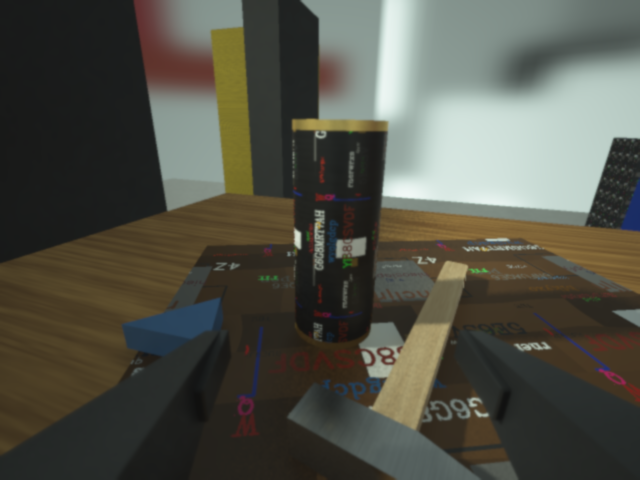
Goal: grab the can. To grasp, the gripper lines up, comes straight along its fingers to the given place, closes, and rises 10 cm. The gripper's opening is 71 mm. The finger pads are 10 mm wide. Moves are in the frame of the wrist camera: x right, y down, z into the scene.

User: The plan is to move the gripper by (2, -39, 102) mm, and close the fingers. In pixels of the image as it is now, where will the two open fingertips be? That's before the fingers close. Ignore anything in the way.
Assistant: (278, 229) and (388, 229)

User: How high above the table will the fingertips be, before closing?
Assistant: 68 mm

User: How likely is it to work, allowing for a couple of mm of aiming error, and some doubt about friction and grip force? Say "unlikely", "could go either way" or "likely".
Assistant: likely

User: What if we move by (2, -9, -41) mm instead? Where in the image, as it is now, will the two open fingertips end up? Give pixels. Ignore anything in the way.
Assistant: (175, 371) and (566, 371)

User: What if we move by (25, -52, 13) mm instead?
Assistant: (311, 183) and (508, 185)
